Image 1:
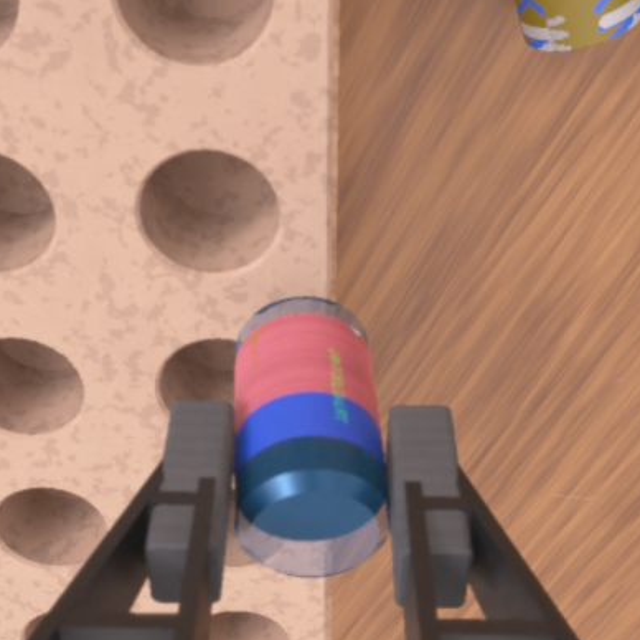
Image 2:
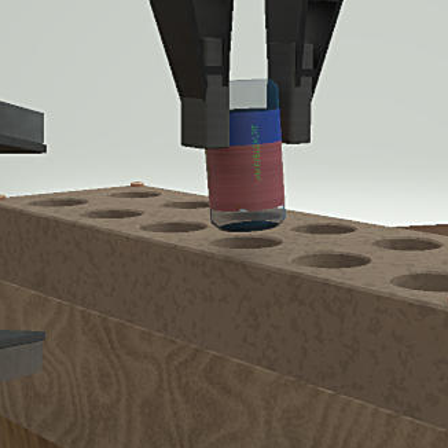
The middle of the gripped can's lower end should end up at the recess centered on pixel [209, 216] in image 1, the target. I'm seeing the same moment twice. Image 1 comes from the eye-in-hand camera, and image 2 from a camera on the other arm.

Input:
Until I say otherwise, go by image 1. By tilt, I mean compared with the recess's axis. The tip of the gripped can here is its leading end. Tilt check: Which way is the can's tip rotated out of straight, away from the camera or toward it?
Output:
The tip is rotated 2° toward the camera.
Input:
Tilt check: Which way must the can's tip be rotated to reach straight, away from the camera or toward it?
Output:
The tip must be rotated 2° away from the camera.
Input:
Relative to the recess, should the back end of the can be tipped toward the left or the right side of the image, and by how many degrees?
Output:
Toward the left side, 4 degrees
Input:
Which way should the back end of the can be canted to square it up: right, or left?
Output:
It should be canted left.
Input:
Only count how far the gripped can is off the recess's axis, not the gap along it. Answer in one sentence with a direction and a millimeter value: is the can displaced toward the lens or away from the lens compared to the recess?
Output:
It is displaced 17 mm away from the lens.
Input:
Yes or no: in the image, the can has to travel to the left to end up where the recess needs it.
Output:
Yes
